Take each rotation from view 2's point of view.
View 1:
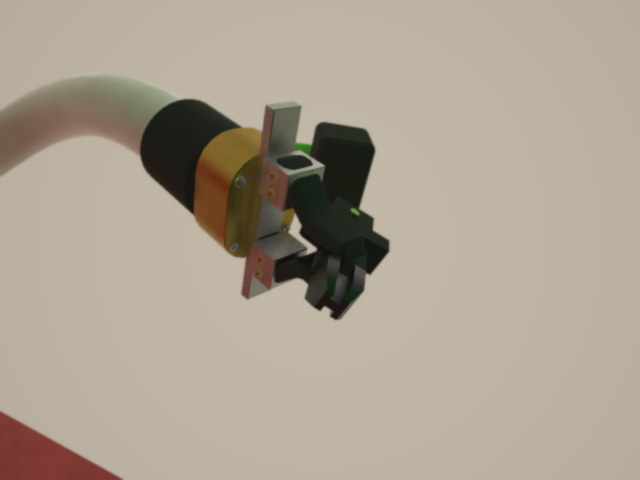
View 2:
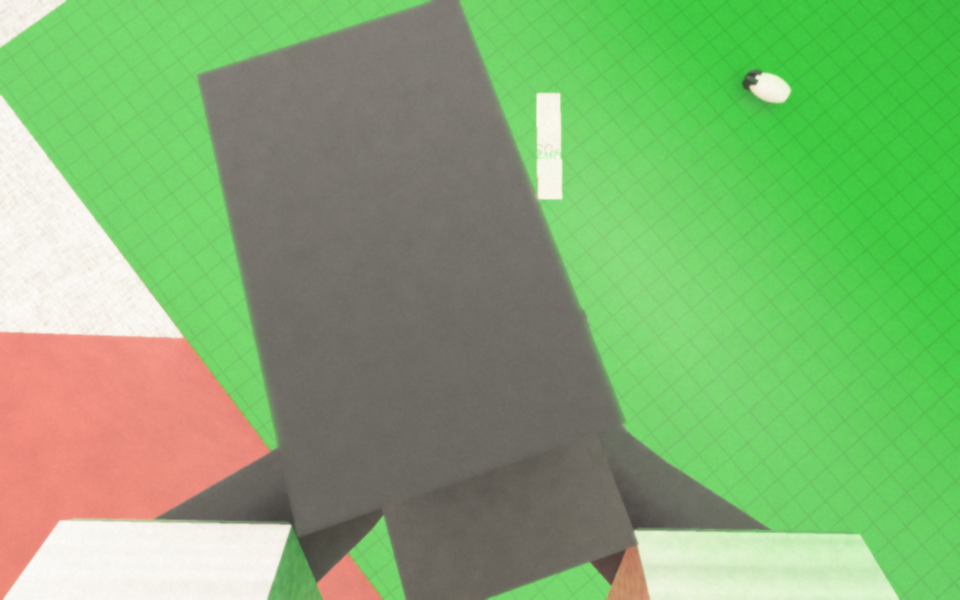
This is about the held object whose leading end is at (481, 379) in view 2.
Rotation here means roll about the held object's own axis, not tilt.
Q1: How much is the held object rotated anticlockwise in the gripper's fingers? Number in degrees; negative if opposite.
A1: +20
